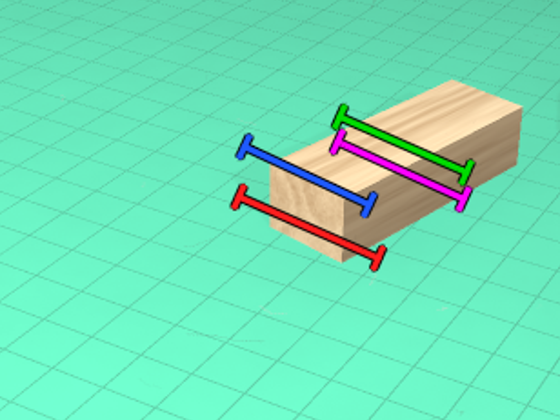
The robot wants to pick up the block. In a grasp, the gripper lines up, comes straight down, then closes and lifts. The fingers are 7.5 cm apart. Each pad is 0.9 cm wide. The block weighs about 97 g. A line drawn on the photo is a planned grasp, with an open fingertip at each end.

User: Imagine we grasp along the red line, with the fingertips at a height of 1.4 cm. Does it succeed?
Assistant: No.
